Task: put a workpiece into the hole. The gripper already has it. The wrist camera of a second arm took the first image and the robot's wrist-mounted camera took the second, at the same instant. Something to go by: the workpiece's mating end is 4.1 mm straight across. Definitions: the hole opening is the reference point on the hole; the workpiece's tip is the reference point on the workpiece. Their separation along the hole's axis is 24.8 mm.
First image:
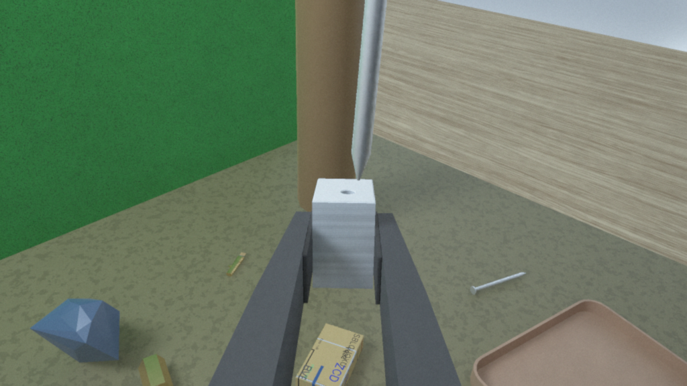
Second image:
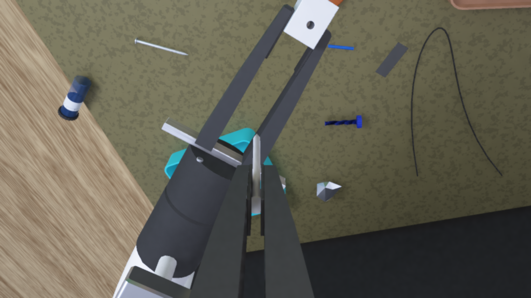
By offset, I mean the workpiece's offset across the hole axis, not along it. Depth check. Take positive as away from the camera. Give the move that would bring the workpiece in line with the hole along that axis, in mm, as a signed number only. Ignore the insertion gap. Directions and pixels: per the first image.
+71
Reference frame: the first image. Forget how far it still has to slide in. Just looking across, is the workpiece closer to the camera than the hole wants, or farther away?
closer
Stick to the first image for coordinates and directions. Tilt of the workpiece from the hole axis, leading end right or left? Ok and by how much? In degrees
Left, 4.0°
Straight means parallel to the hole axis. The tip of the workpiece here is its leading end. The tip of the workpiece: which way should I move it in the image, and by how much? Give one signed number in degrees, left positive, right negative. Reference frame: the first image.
-4.0°
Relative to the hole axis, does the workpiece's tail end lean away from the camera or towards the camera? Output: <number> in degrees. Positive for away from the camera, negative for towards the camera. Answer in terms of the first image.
-5.8
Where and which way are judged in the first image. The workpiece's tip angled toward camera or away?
away
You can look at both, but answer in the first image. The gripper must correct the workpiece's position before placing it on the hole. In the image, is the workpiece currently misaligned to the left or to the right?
To the right
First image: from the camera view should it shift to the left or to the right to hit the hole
to the left
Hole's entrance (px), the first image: [348, 191]
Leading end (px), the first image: [358, 180]
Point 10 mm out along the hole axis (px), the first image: [348, 165]
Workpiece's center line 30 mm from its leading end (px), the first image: [372, 35]
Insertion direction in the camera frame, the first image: [-0.01, 0.96, 0.29]
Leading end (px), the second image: [256, 134]
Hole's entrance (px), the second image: [310, 25]
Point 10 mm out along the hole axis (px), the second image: [312, 26]
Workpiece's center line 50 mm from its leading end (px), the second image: [256, 177]
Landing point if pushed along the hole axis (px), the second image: [257, 122]
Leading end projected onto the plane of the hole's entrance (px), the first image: [356, 283]
